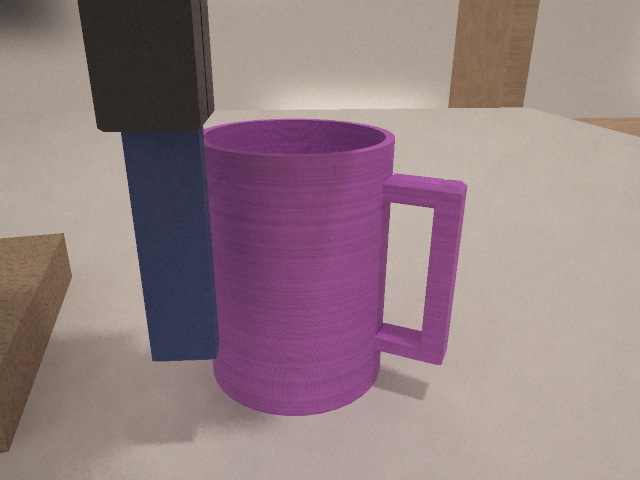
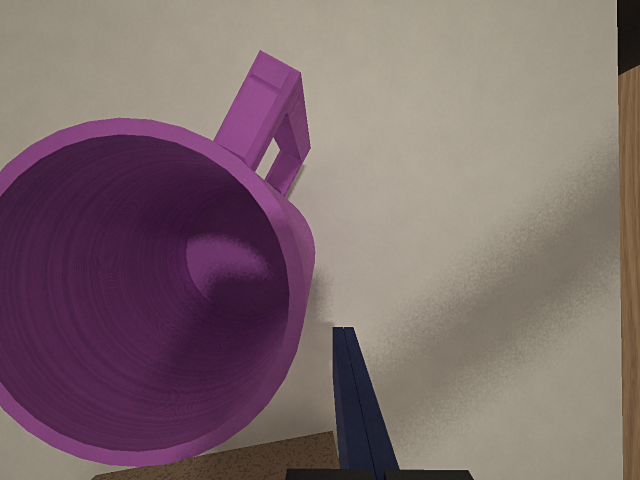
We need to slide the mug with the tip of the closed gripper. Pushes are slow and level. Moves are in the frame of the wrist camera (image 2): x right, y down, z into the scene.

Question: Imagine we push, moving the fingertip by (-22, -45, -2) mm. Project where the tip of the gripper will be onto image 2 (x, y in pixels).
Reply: (293, 247)

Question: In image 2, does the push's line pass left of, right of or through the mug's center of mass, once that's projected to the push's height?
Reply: Right of it

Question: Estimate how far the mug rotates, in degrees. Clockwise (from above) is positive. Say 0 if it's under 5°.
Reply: -24

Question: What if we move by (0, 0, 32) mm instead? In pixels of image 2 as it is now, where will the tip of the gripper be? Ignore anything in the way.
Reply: (337, 326)

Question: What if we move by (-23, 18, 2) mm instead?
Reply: (292, 387)
